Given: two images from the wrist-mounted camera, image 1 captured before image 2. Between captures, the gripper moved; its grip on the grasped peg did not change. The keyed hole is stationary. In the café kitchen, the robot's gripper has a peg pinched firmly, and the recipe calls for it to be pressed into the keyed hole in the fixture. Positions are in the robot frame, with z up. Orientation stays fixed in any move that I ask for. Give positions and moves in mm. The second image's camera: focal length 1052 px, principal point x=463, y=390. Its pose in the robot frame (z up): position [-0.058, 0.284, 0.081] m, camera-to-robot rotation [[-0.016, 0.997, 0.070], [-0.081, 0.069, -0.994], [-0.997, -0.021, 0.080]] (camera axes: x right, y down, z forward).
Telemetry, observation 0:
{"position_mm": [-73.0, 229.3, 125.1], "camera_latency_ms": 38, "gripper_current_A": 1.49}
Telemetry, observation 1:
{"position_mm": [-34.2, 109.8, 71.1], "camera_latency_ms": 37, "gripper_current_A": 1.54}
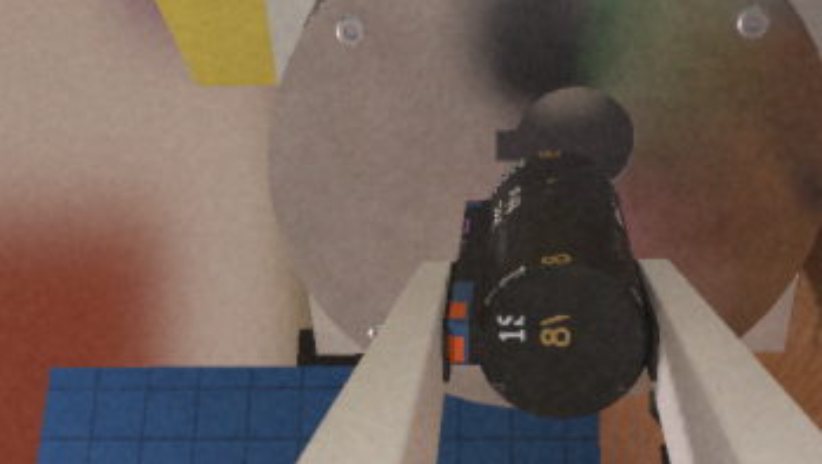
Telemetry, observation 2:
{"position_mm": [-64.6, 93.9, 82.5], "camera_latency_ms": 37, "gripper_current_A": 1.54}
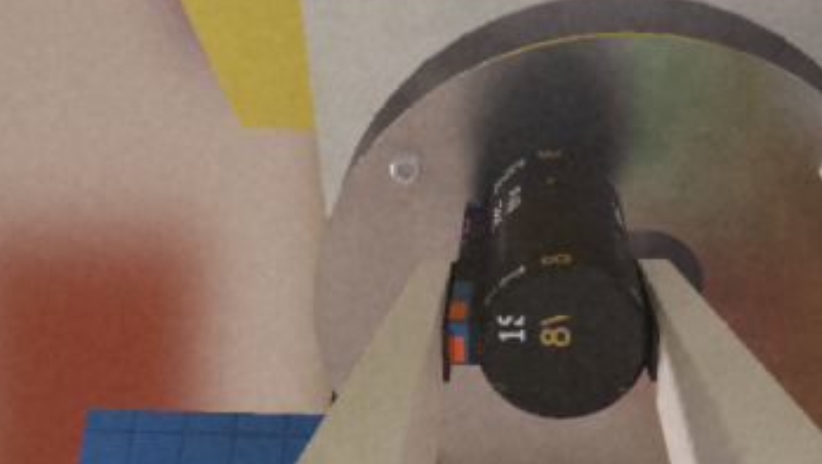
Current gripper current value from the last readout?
1.54 A
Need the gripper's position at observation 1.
[-34.2, 109.8, 71.1]
